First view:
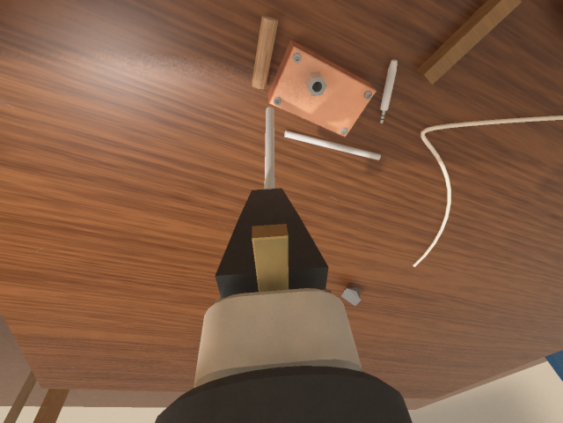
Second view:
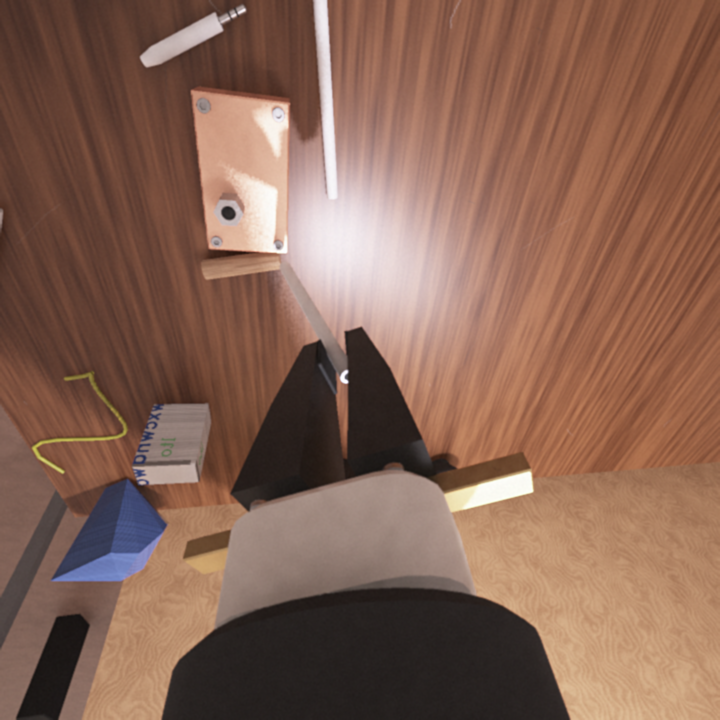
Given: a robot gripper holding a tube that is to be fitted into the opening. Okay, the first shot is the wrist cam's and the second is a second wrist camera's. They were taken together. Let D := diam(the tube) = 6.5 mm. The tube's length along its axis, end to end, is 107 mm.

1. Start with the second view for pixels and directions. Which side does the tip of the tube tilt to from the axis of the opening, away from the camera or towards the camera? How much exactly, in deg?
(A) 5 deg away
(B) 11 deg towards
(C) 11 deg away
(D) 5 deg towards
A
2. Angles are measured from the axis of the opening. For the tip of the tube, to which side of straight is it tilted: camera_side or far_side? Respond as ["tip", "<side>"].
["tip", "far_side"]
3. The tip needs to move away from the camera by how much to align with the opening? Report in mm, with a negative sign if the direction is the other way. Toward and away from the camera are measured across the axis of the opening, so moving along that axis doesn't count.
-21.8
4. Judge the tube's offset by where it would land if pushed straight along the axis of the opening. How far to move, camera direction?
21.8 mm toward the camera.
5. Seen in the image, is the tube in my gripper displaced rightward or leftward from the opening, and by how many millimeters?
Rightward, 33.7 mm
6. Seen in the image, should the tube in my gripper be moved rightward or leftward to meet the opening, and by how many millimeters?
Leftward, 33.7 mm
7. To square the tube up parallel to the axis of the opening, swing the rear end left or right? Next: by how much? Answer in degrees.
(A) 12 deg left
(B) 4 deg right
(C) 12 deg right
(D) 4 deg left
A
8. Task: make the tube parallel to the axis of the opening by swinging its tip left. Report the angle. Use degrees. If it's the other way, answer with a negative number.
-12
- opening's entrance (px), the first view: (317, 86)
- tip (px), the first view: (269, 110)
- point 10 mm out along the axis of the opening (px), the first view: (319, 91)
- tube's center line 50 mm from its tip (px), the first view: (269, 155)
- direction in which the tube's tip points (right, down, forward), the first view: [-0.02, -0.83, 0.56]
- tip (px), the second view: (284, 266)
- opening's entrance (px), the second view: (228, 213)
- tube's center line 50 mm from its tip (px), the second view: (308, 306)
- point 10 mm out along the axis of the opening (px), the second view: (226, 219)
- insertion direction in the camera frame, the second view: [-0.14, -0.61, 0.78]
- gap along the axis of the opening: 4.4 mm
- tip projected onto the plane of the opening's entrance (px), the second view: (284, 263)
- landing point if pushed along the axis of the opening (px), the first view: (269, 108)
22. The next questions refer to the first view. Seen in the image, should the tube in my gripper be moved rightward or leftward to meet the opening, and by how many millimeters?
Rightward, 40.0 mm
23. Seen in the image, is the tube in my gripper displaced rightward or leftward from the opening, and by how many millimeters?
Leftward, 40.0 mm
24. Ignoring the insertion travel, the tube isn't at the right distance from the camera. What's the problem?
It's too far from the camera.
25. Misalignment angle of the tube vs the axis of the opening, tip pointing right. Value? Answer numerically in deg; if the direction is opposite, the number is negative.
+7
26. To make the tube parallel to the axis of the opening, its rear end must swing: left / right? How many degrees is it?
right, 7 deg
